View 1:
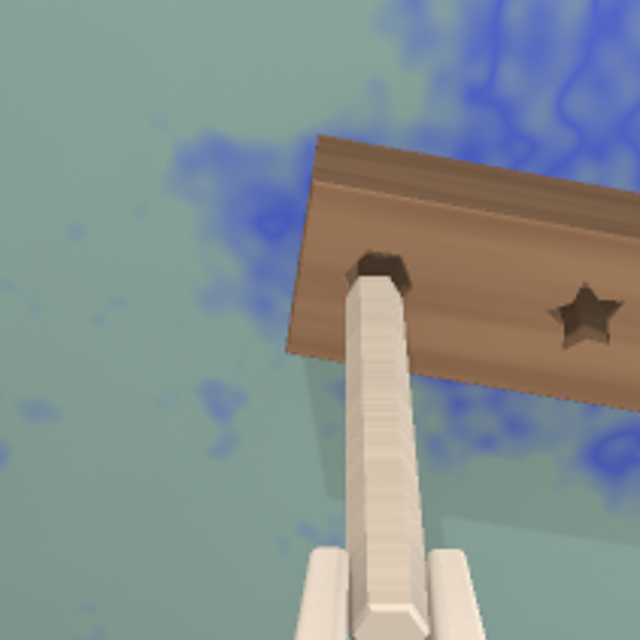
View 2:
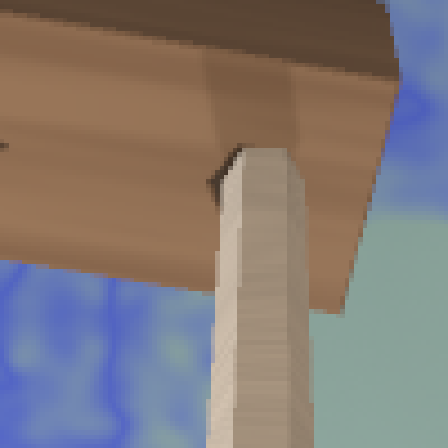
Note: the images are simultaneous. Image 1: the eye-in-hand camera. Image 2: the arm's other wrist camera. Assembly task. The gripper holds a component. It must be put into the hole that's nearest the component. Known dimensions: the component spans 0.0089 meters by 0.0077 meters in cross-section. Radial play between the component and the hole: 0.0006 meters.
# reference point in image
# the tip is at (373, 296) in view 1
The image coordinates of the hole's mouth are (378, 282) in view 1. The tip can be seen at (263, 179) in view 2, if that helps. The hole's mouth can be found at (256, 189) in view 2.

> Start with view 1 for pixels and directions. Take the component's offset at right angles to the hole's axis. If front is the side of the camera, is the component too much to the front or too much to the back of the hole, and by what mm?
Too much to the back, 2 mm.

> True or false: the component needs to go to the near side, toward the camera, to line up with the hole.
True

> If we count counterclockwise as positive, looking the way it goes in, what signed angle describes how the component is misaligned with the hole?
10°

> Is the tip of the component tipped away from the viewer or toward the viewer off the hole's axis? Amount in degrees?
Toward, 2 deg

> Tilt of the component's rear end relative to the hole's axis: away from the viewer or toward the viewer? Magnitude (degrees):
Away, 2 deg

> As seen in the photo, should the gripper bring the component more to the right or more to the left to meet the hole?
It should bring it more to the right.
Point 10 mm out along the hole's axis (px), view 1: (378, 309)
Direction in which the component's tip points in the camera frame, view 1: [0.00, -0.63, 0.78]
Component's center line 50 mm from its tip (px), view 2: (260, 417)
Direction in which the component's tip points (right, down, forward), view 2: [0.04, -0.58, 0.81]
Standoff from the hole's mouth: 1 mm
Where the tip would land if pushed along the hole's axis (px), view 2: (263, 174)
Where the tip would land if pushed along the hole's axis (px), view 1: (373, 293)

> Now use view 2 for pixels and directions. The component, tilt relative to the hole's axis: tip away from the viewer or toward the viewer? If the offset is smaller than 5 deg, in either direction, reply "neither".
neither

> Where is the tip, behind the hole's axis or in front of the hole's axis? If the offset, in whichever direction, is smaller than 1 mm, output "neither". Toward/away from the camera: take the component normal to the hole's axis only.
In front
